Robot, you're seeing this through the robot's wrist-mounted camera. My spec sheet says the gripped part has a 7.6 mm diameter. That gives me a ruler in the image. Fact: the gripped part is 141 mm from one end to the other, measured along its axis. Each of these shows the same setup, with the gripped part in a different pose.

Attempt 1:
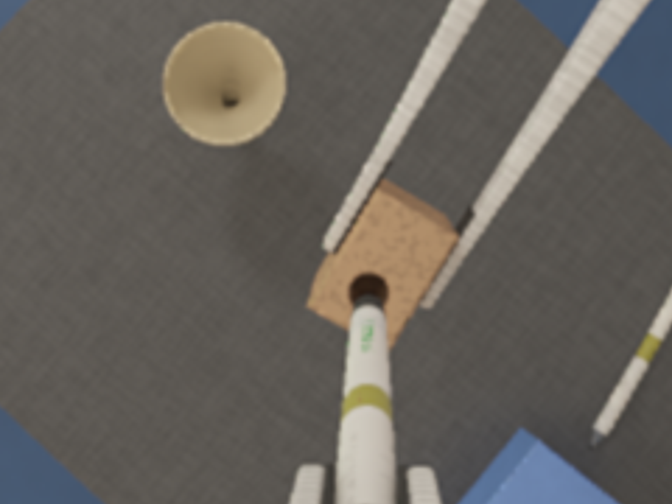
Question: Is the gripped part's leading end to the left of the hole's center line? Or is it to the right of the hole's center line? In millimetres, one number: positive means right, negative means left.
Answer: 0.0
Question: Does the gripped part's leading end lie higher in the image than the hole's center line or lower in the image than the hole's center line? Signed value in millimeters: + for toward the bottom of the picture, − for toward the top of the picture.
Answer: 0.0
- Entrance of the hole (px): [369, 293]
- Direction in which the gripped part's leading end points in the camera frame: [0.00, -0.10, 0.99]

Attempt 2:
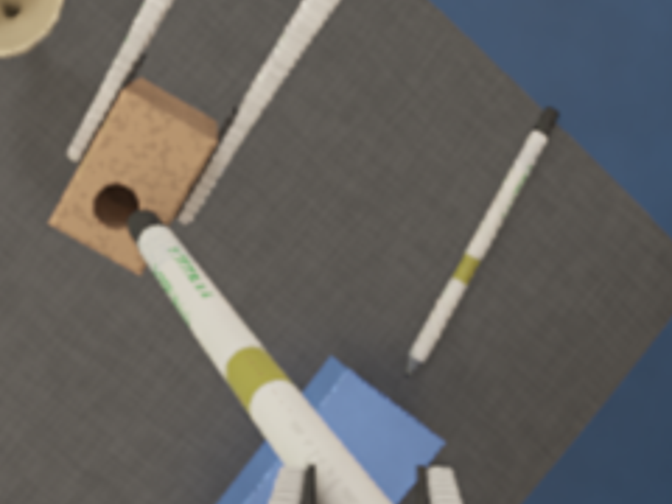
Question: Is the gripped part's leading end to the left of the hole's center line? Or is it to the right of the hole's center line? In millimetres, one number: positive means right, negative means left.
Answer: 5.9
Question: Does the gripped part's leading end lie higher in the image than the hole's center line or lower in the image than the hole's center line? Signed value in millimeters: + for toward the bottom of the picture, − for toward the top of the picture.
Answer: 3.5
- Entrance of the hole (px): [116, 206]
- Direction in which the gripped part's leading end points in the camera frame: [-0.39, -0.28, 0.88]

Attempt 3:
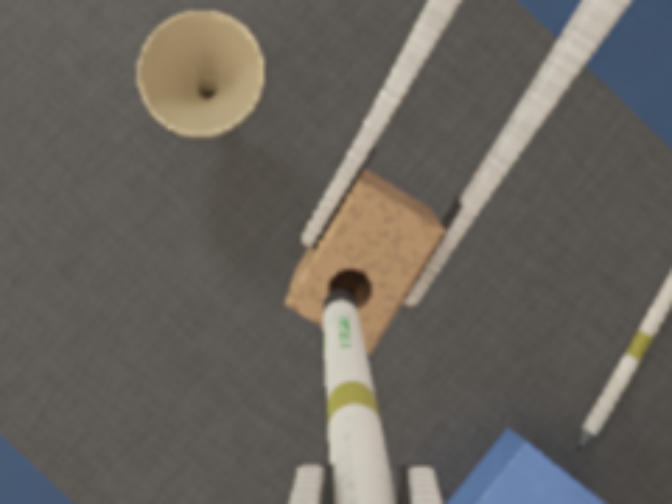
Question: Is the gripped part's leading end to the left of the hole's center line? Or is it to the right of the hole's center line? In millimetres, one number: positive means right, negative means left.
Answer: -2.5
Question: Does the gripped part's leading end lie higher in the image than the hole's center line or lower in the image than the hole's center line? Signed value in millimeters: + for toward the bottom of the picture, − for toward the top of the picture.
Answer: 1.9
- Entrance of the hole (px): [350, 290]
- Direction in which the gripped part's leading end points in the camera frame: [-0.05, -0.12, 0.99]

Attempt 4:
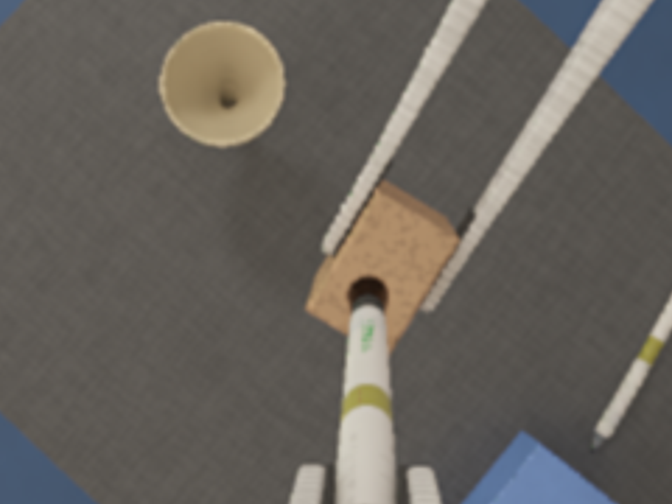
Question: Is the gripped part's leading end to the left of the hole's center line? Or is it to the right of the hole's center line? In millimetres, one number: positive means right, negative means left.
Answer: 0.0
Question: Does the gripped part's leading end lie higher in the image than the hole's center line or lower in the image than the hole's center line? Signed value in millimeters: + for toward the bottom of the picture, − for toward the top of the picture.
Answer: -0.1
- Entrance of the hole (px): [368, 296]
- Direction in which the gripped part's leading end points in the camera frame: [0.00, -0.10, 0.99]

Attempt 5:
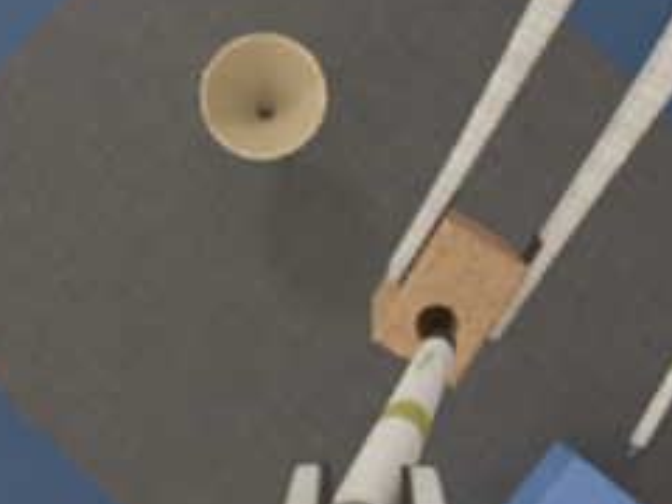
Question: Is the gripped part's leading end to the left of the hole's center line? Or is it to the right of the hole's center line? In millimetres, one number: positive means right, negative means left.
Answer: -0.1
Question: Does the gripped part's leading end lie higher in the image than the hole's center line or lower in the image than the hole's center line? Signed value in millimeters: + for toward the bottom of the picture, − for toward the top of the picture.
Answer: 1.1
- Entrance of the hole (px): [437, 325]
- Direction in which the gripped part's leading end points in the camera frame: [0.14, -0.04, 0.99]

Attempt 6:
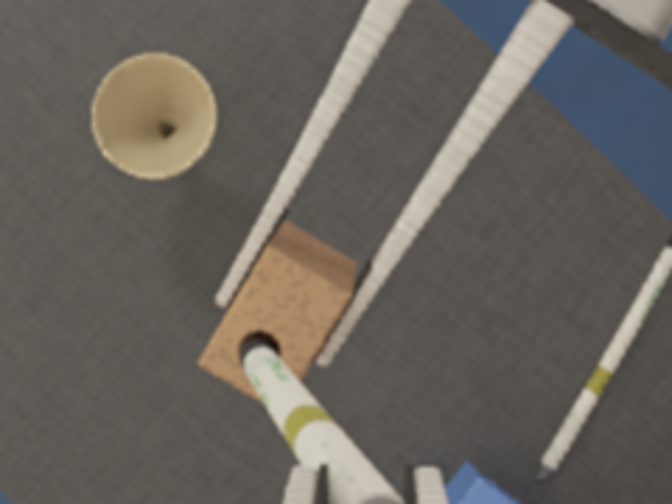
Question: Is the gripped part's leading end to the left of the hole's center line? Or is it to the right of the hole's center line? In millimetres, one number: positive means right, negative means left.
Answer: 0.5
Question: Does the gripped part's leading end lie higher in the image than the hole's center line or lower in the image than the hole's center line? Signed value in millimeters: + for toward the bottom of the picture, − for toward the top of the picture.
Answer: -2.6
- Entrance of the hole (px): [259, 351]
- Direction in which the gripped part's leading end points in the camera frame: [-0.21, -0.02, 0.98]

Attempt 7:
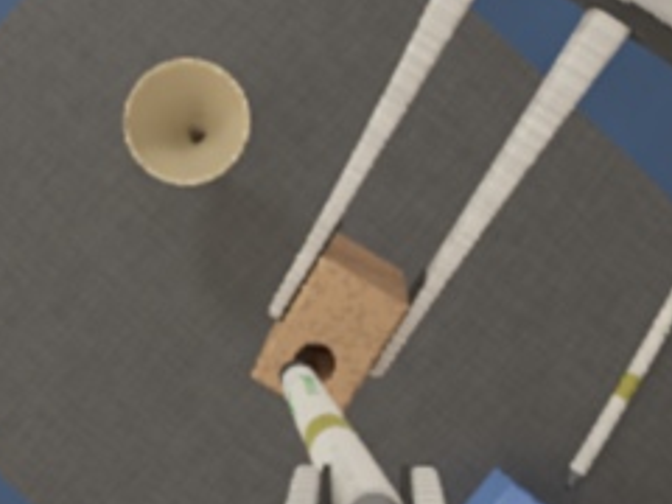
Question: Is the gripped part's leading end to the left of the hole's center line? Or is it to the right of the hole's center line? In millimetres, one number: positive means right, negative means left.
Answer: -4.0
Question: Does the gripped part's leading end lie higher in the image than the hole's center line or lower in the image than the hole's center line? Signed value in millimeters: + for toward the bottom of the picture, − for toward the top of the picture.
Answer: -0.1
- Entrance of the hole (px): [314, 363]
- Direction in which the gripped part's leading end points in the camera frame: [-0.13, 0.02, 0.99]

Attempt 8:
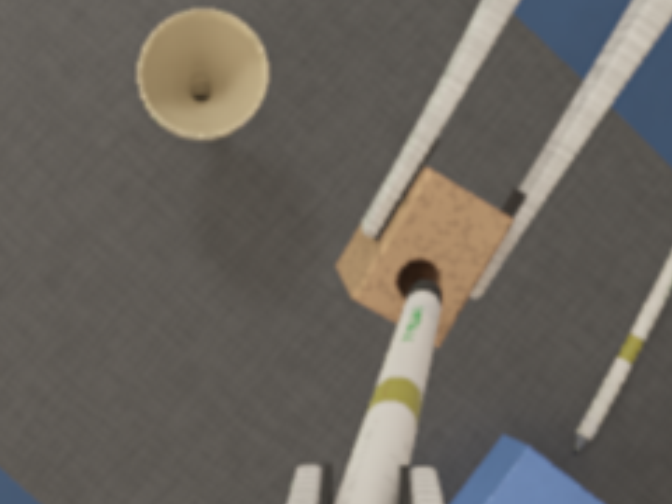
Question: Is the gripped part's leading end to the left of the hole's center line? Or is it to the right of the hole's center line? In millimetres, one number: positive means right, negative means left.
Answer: 1.3
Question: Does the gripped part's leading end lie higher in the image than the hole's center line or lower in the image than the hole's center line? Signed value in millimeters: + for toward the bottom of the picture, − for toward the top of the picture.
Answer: 2.7
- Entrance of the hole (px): [419, 281]
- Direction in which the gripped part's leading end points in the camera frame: [0.11, -0.14, 0.98]
